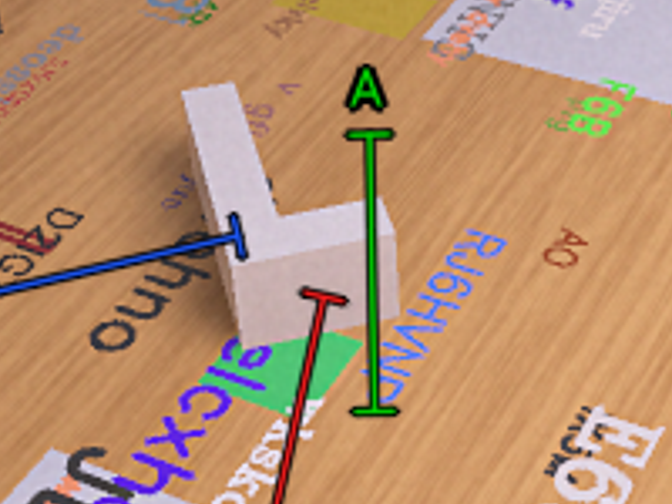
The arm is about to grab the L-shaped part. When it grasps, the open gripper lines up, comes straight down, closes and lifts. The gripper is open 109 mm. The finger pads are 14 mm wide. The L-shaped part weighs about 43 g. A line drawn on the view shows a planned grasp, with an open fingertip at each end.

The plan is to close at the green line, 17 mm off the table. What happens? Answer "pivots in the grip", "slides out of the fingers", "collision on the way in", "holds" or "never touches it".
holds
